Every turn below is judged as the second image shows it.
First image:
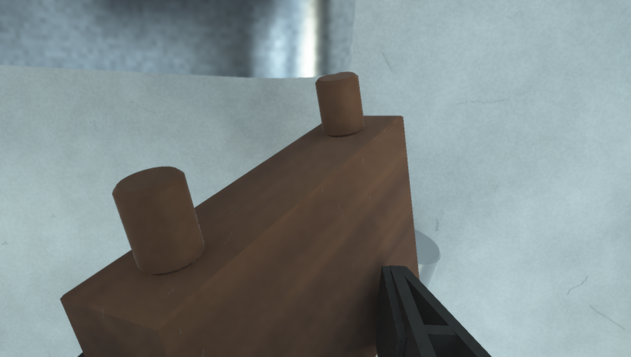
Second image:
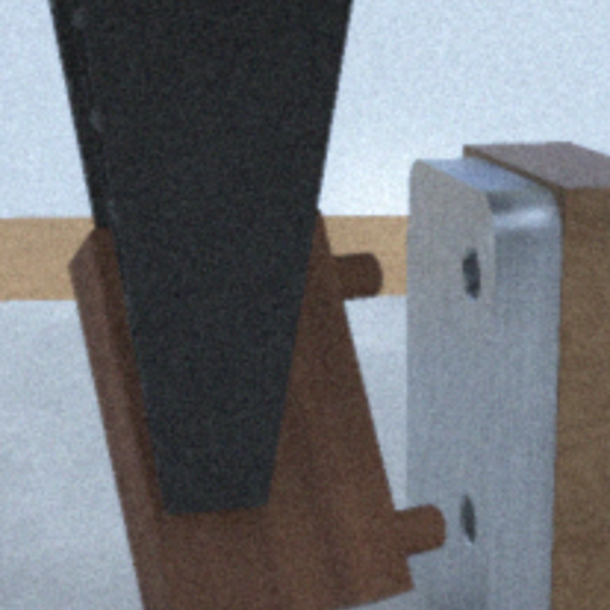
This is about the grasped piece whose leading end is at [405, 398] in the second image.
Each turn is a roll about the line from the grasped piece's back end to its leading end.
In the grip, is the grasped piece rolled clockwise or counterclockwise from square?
counterclockwise
